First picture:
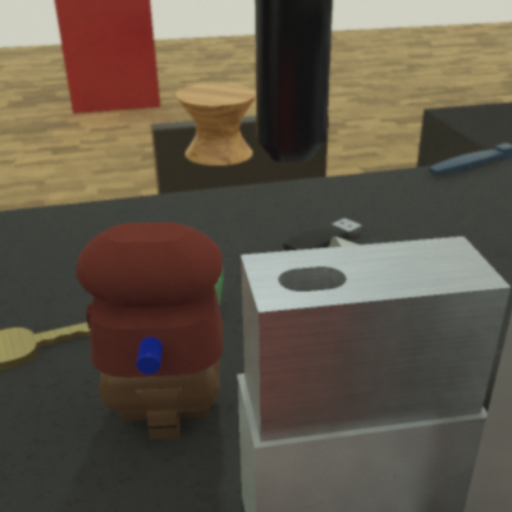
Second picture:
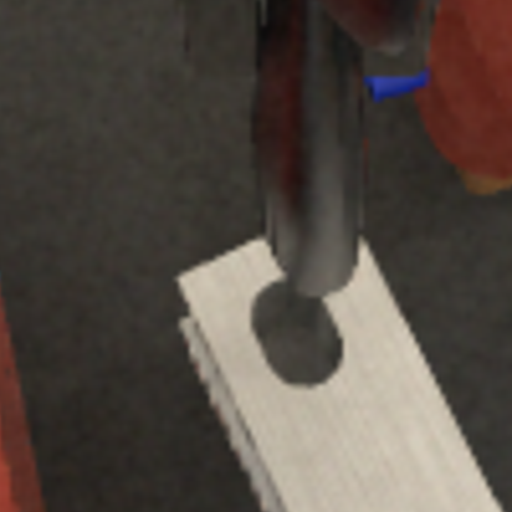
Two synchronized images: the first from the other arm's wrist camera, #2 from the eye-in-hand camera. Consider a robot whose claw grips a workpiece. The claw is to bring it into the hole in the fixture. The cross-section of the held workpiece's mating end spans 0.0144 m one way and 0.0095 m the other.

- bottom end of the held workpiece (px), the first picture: [291, 157]
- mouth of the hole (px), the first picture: [312, 278]
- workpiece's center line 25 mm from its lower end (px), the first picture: [293, 24]
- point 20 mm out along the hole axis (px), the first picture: [315, 194]
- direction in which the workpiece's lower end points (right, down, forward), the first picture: [-0.01, 0.82, 0.58]
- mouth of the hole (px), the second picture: [296, 332]
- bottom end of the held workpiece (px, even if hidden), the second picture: [309, 247]
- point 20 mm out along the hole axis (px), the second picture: [295, 304]
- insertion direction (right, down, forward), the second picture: [0.00, 0.30, 0.95]
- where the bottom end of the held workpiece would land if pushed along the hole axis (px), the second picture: [308, 291]
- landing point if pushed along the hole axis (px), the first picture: [289, 271]

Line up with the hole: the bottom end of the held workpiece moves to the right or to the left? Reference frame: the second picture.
left

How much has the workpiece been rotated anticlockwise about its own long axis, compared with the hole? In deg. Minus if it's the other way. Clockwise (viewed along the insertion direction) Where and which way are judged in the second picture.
1

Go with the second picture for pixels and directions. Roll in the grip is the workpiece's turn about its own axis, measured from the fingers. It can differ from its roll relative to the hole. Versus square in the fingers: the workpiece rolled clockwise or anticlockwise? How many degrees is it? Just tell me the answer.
anticlockwise, 27°

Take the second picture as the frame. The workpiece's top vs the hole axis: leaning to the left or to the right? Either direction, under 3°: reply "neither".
neither

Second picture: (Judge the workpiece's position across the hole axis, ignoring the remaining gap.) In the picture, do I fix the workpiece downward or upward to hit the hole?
Fix it downward in the picture.

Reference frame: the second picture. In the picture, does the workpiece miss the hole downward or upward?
It misses upward in the picture.
